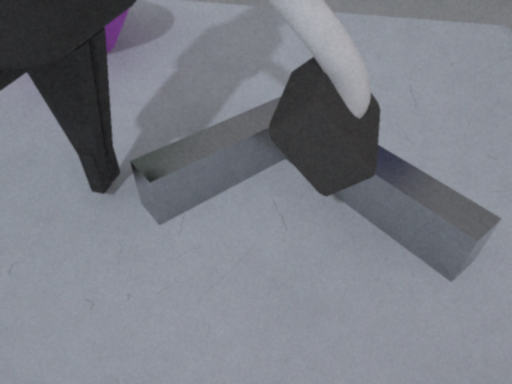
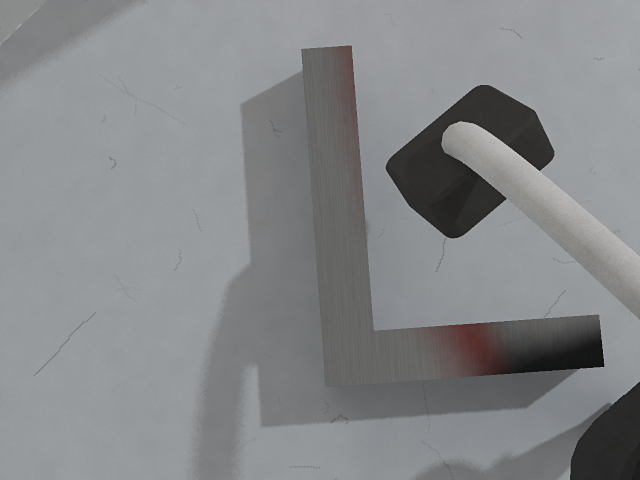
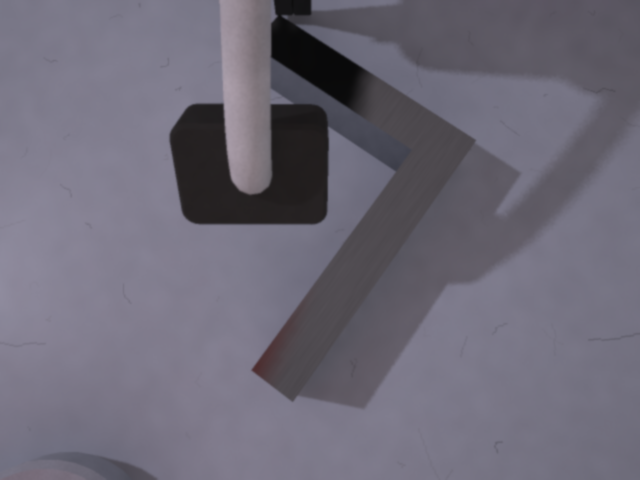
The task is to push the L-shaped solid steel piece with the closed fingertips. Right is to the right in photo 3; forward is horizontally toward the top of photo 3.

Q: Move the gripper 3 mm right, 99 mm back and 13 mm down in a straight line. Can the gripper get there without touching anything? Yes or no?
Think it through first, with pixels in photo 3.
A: Path of the gripper's tip: [293, 9] to [297, 182]
Height above the table: 6 mm to -6 mm
After 18 mm, a finger hits the L-shaped solid steel piece at [278, 15].
Answer: No
